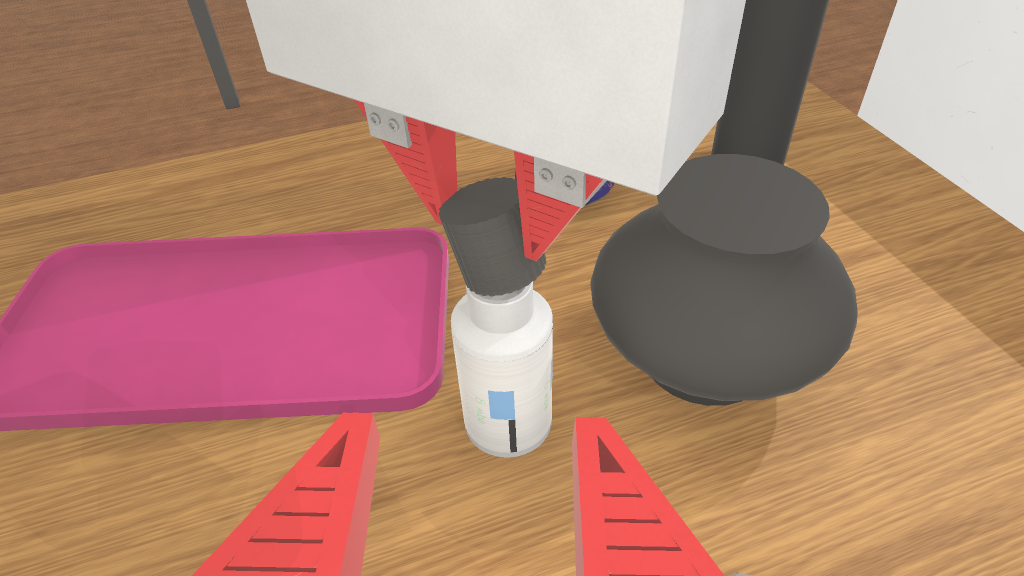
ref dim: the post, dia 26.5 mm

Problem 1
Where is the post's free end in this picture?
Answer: (499, 281)
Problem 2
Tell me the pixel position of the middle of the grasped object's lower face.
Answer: (505, 269)
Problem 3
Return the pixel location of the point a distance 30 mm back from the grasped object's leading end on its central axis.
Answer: (482, 203)
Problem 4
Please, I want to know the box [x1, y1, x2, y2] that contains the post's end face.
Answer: [467, 259, 531, 303]
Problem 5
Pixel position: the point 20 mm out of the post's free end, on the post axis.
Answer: (496, 242)
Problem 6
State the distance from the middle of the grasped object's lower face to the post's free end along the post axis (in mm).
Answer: 7.3 mm
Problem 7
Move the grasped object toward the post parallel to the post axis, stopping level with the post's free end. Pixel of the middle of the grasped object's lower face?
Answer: (506, 283)
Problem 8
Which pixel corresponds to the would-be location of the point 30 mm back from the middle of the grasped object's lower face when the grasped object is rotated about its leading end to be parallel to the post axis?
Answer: (502, 207)
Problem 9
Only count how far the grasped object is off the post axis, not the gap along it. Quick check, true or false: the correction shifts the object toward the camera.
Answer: False
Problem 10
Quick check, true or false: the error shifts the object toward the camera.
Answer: True
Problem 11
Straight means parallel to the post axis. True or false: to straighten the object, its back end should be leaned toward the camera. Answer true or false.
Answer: true
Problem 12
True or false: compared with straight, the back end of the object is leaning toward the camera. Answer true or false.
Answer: false
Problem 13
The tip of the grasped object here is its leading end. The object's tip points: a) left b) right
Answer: b
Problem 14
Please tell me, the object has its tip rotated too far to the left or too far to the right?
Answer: Too far to the right.
